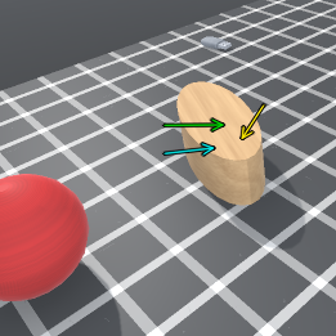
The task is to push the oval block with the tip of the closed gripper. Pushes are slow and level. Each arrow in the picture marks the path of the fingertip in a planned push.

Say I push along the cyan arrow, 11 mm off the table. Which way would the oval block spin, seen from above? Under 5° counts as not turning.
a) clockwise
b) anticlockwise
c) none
c
